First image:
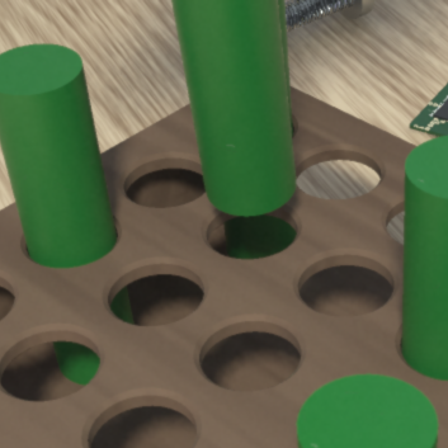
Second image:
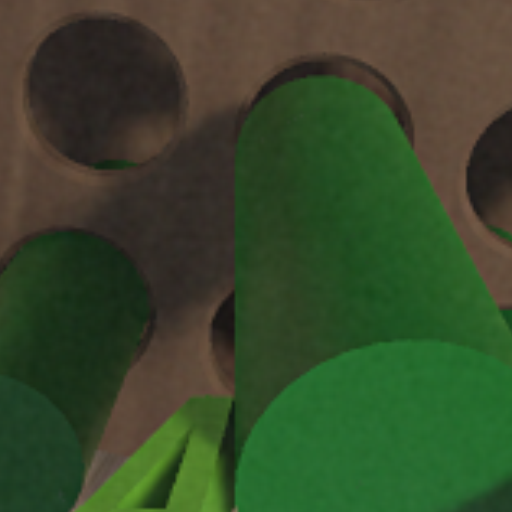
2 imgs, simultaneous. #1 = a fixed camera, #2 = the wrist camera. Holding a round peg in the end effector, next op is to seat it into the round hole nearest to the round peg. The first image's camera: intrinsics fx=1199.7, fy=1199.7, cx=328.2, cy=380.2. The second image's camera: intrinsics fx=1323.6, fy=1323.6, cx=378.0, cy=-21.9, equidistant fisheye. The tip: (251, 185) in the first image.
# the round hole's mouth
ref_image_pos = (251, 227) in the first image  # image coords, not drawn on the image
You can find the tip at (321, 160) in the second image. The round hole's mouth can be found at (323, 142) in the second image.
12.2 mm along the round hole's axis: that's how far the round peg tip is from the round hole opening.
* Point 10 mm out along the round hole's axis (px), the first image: (248, 192)
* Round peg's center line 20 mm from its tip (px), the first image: (240, 112)
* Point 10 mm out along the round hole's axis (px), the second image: (321, 163)
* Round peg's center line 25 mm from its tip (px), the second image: (336, 221)
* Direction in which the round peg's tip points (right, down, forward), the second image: [-0.10, -0.11, 0.99]
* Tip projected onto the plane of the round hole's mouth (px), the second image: (323, 134)
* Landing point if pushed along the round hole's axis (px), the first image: (255, 228)
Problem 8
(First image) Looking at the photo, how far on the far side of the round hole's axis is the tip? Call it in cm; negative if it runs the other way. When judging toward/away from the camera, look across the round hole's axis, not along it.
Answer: -0.1
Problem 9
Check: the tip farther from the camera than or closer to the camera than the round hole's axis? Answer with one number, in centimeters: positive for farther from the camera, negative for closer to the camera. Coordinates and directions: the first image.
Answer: -0.1
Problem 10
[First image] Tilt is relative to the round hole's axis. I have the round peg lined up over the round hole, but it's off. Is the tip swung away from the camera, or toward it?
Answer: Away from the camera.
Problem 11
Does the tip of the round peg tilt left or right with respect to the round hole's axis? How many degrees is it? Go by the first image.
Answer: 2.1 deg right
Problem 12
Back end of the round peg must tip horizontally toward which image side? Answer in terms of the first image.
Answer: Right
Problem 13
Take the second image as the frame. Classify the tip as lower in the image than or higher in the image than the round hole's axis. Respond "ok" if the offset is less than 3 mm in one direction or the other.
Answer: ok
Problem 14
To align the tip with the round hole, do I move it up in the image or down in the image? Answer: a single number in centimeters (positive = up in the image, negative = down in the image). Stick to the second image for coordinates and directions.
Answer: -0.1
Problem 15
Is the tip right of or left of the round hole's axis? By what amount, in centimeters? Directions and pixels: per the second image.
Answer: 0.0 cm
